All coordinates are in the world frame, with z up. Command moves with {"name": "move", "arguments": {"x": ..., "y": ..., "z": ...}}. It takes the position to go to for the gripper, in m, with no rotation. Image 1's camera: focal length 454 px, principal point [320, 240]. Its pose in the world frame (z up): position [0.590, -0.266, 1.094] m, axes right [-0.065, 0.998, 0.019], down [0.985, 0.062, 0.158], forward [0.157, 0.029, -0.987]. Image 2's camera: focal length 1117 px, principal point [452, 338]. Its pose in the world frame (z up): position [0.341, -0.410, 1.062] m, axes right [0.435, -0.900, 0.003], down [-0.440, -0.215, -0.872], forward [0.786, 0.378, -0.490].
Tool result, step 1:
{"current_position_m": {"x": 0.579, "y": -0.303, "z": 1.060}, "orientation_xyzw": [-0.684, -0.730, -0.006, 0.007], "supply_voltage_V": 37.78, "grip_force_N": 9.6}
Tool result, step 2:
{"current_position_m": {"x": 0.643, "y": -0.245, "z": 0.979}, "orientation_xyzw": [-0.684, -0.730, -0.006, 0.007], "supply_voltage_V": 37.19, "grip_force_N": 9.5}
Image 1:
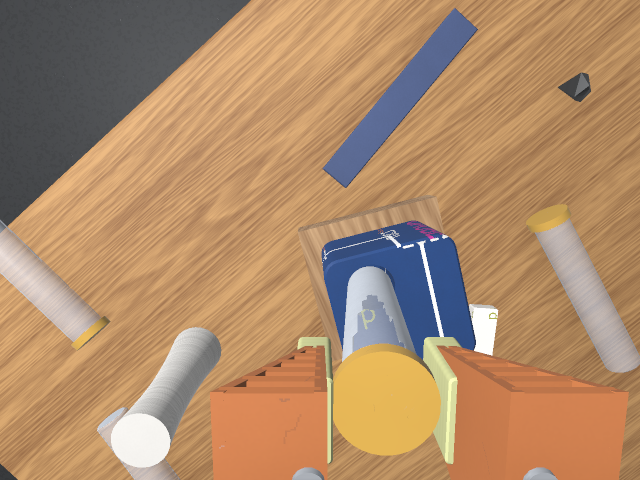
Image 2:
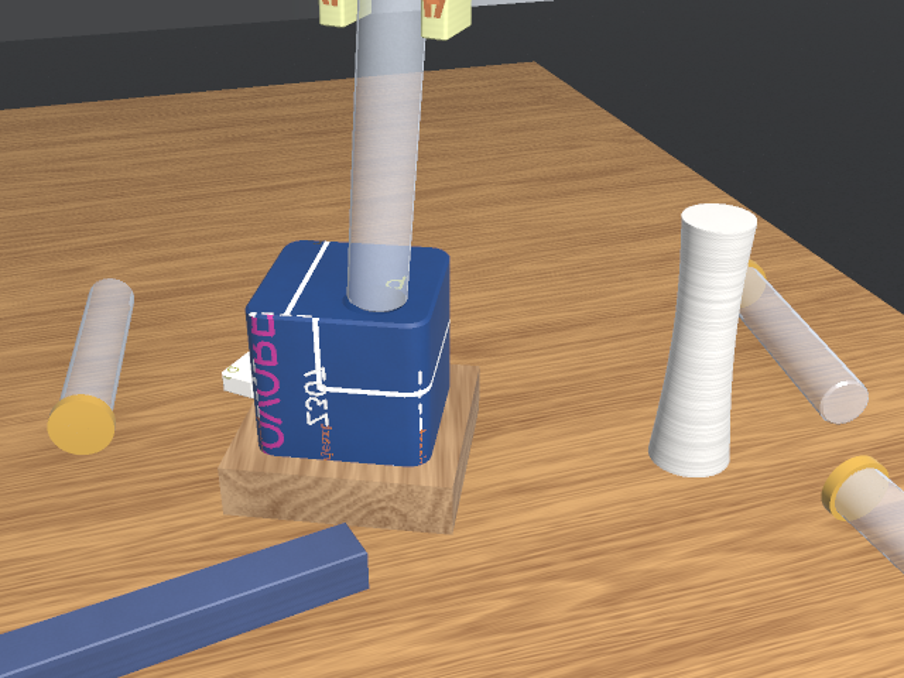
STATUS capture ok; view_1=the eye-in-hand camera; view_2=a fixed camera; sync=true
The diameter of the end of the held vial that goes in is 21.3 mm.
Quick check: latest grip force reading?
9.5 N
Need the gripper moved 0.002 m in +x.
{"name": "move", "arguments": {"x": 0.645, "y": -0.245, "z": 0.979}}
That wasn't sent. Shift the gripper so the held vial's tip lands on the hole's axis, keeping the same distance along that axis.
{"name": "move", "arguments": {"x": 0.643, "y": -0.244, "z": 0.979}}
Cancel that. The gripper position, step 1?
{"x": 0.579, "y": -0.303, "z": 1.060}
